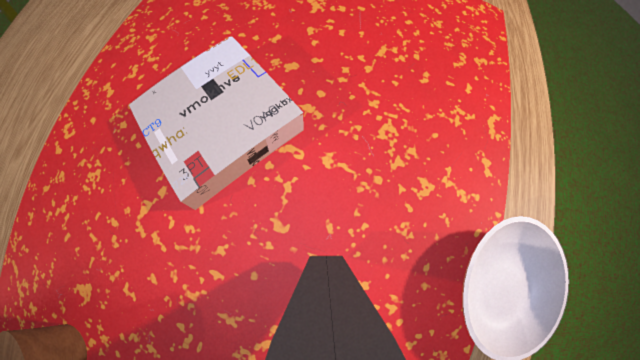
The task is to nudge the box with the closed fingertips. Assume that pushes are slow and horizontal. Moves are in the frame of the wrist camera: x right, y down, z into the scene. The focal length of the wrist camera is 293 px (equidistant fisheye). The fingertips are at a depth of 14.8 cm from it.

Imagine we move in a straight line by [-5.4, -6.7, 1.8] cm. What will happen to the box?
It slides along with almost no turn.
